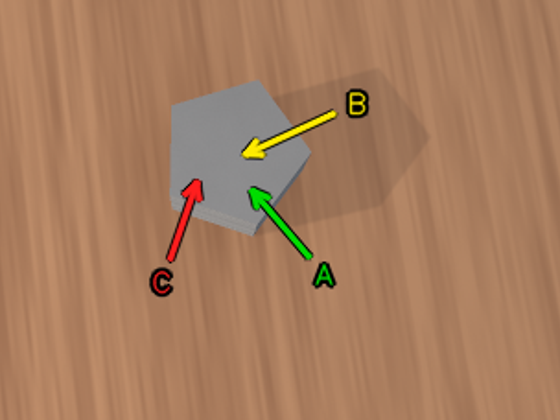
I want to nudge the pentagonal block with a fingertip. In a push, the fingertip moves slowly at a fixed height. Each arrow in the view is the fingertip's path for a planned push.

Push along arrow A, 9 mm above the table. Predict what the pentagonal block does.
It slides along with almost no turn.
